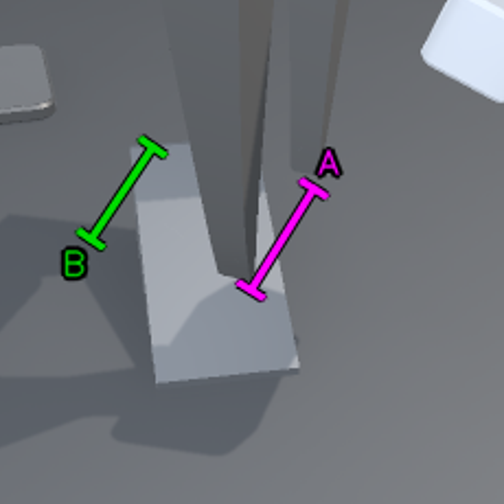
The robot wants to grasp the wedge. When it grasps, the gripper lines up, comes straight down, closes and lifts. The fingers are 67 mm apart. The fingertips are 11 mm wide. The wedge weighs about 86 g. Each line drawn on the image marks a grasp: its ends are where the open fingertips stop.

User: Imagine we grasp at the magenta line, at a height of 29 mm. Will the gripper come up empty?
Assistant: Yes.
